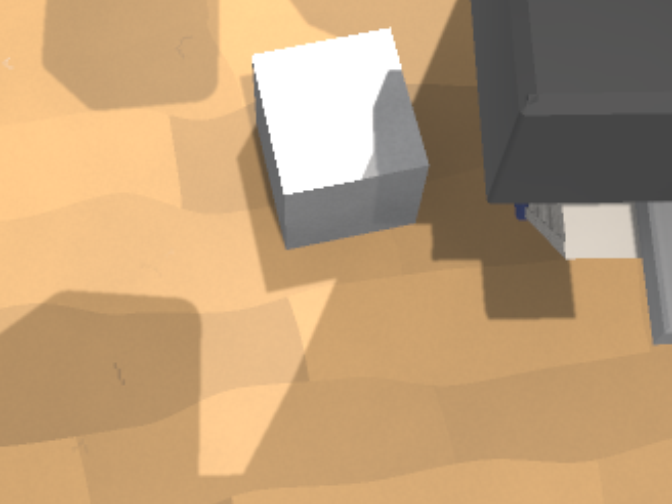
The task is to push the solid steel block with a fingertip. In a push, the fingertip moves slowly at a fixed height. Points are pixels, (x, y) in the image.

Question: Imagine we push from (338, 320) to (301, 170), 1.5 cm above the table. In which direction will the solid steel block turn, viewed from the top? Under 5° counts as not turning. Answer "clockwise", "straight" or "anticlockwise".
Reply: clockwise
